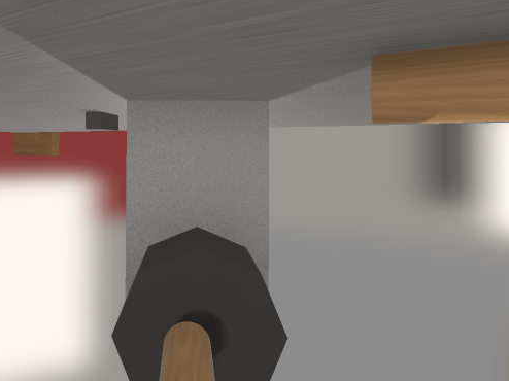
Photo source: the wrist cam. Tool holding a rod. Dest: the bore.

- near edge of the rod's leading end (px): (186, 321)
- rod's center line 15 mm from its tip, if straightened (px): (187, 362)
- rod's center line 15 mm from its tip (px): (187, 362)
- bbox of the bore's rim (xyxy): [174, 312, 225, 363]
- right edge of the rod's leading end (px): (210, 344)
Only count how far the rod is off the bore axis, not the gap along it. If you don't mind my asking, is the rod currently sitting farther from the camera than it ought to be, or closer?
closer
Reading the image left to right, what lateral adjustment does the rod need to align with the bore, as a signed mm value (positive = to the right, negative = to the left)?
+7.2 mm
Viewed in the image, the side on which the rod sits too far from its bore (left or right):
Left
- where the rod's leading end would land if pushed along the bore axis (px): (187, 329)
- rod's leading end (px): (187, 345)
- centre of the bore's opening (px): (199, 338)
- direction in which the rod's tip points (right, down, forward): [0.02, 0.01, 1.00]
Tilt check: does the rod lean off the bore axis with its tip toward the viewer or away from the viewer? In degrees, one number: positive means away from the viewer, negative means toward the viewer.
0
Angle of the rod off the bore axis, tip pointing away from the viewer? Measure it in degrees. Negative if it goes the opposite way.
0
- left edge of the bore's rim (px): (174, 339)
